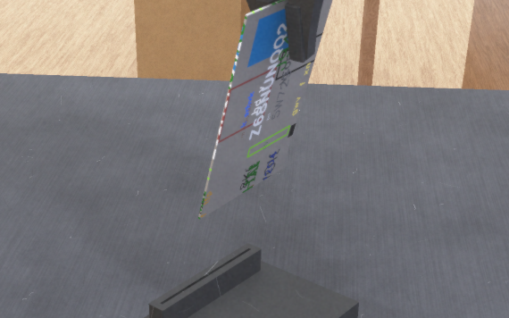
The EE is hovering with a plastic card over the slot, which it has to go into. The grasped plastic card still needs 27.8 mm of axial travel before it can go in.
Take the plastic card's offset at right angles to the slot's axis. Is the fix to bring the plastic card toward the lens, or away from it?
Toward the lens, 17.7 mm.

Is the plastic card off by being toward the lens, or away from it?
Away from the lens, 17.7 mm.

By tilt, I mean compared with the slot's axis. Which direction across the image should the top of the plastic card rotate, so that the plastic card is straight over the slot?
Left

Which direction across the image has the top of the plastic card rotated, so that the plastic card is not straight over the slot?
Right

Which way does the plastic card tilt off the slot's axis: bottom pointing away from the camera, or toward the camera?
away

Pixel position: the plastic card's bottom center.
(242, 192)

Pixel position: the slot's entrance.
(207, 274)

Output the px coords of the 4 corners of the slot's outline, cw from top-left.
(161, 301), (247, 249), (249, 250), (164, 303)

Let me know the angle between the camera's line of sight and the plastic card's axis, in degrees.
54 degrees

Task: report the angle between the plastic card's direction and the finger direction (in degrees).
19 degrees

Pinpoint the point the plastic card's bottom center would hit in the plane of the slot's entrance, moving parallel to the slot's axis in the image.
(241, 252)

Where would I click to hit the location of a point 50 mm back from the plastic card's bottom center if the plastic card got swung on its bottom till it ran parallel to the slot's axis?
(243, 72)
